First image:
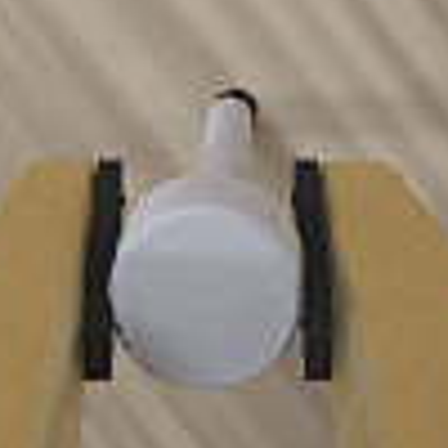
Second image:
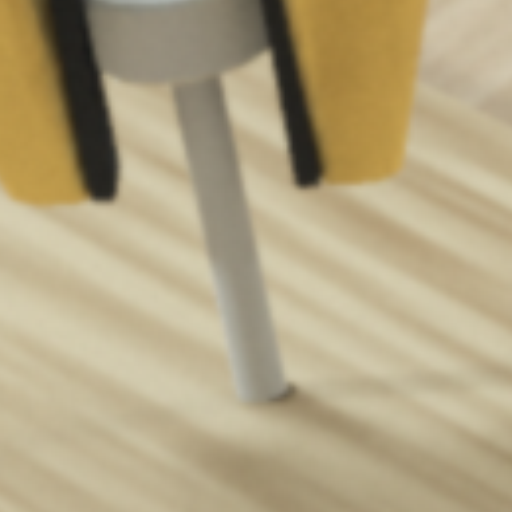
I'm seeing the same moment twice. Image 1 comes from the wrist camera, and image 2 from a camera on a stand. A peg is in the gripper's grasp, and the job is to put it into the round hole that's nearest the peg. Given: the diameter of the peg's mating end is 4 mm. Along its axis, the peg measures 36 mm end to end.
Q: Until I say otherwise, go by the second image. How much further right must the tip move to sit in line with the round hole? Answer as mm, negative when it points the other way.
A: 1
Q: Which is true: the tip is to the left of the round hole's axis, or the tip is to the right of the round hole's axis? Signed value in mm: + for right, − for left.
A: -1
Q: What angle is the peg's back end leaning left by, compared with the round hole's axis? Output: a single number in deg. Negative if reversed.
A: 4
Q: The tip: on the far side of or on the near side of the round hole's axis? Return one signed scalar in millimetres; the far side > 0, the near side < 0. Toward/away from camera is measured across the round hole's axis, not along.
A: 0
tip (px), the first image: (230, 117)
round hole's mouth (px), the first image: (236, 110)
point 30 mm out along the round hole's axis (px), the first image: (242, 256)
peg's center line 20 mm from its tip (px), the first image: (217, 209)
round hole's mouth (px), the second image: (270, 391)
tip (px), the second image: (262, 391)
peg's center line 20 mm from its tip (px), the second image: (212, 158)
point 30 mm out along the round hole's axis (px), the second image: (219, 35)
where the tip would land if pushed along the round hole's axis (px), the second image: (263, 394)
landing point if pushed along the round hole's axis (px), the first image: (230, 116)
